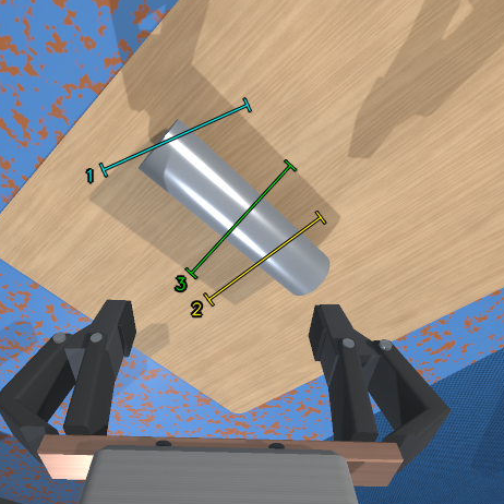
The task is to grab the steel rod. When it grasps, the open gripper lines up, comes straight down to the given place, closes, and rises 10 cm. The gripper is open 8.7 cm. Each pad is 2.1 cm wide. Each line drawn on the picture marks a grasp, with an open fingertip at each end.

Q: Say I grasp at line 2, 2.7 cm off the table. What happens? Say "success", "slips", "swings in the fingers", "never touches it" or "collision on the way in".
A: slips
